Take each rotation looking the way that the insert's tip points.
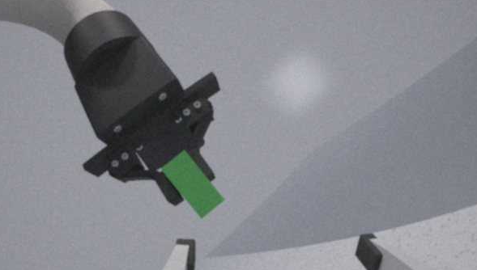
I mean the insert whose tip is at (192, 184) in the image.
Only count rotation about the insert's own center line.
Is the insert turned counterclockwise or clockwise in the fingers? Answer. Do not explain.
clockwise
